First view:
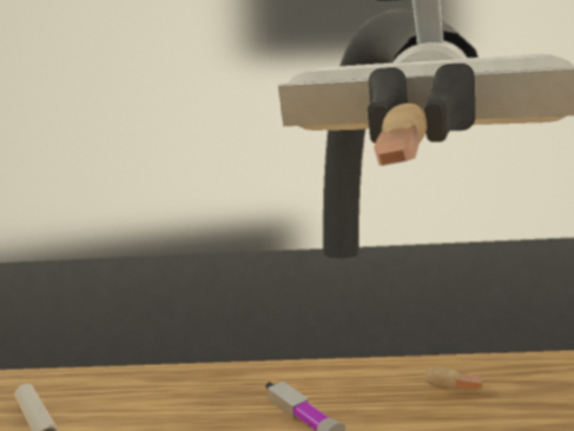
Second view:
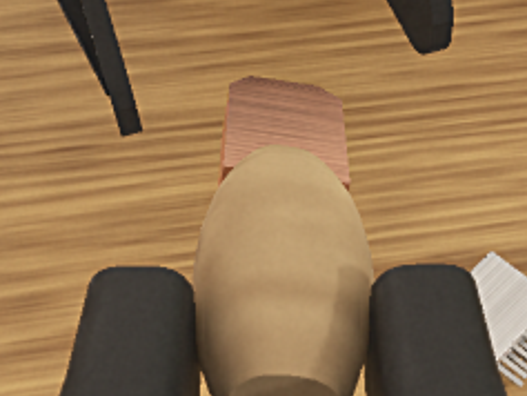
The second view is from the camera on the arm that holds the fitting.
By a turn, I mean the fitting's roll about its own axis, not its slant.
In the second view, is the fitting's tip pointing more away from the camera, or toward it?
Away
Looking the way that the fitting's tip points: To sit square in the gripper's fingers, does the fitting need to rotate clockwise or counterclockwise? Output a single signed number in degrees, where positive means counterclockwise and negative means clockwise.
10
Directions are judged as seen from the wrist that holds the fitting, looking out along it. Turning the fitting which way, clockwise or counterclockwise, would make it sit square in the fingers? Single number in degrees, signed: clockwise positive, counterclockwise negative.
-10
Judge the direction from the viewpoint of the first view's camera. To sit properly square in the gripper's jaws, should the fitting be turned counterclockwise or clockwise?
Clockwise
